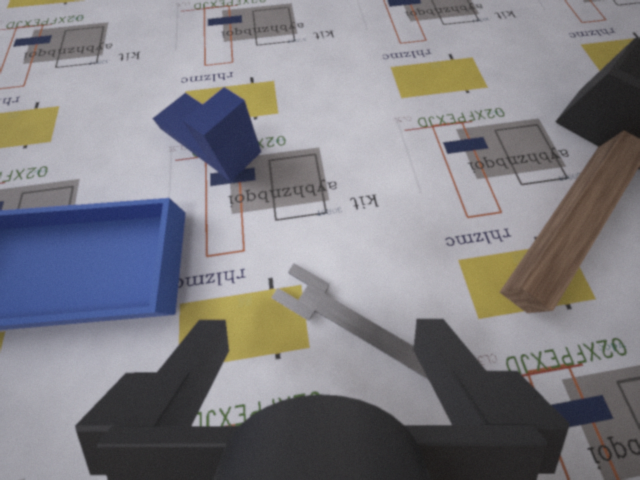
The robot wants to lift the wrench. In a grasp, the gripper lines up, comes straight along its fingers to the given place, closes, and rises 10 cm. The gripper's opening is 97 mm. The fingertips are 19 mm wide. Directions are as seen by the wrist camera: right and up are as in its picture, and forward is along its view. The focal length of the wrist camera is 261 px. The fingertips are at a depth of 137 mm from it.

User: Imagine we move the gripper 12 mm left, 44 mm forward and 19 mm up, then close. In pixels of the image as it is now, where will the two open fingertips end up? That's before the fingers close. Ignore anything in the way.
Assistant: (233, 283) and (372, 282)

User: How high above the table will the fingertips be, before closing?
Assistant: 11 mm

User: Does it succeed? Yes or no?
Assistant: No

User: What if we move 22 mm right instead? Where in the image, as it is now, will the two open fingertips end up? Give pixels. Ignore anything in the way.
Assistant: (271, 333) and (456, 332)

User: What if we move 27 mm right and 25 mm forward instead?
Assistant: (286, 319) and (442, 318)

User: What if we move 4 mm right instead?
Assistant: (236, 333) and (421, 332)

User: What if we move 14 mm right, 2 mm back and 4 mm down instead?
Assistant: (254, 342) and (441, 341)

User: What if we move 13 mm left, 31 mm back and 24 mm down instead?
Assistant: (168, 420) and (408, 419)

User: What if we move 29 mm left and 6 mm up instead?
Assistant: (173, 322) and (358, 321)

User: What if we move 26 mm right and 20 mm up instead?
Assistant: (277, 296) and (462, 295)

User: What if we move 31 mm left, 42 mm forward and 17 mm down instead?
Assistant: (204, 337) and (346, 336)
